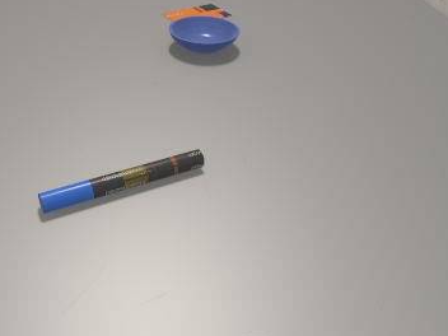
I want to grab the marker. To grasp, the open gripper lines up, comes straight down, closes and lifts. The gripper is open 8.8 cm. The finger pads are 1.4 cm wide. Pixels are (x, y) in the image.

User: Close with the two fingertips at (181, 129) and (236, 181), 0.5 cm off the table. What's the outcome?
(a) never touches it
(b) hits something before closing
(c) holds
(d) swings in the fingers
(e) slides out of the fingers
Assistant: a
